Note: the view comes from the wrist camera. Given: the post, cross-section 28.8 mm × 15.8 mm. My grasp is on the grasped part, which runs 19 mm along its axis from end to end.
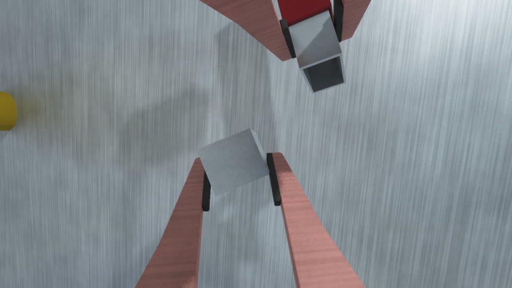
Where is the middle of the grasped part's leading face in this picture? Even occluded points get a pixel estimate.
[230, 139]

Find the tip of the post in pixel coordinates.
[325, 76]

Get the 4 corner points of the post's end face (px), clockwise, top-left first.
[299, 68], [342, 52], [346, 83], [312, 94]

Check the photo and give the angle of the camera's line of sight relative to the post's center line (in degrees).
65°

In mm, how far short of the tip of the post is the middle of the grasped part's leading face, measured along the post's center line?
15.2 mm

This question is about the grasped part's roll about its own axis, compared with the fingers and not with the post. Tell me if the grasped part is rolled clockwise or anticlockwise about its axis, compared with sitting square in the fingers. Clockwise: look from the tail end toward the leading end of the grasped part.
anticlockwise

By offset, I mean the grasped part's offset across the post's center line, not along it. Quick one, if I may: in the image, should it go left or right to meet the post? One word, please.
right

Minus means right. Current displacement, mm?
45.8 mm

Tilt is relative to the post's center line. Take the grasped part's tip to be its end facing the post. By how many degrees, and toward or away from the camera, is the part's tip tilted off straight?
14 degrees, toward the camera.

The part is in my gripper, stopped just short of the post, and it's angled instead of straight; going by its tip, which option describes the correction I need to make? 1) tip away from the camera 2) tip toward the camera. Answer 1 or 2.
1

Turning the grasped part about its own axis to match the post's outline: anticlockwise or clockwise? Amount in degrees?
anticlockwise, 15°

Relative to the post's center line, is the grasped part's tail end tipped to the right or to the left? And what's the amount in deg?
right, 10°

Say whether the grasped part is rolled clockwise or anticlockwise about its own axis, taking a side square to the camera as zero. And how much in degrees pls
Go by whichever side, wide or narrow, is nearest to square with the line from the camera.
anticlockwise, 8°

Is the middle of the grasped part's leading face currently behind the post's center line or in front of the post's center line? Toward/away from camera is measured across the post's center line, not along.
behind
